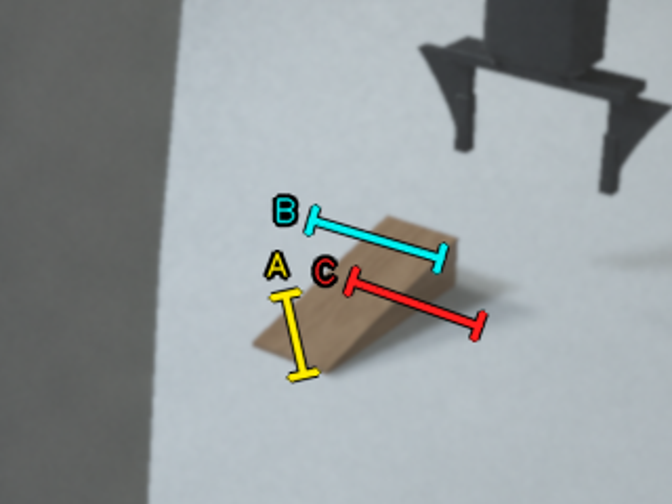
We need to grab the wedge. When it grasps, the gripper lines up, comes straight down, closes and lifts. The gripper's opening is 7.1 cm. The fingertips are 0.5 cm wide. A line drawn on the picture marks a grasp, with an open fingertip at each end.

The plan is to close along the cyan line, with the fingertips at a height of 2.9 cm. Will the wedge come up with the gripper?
No.
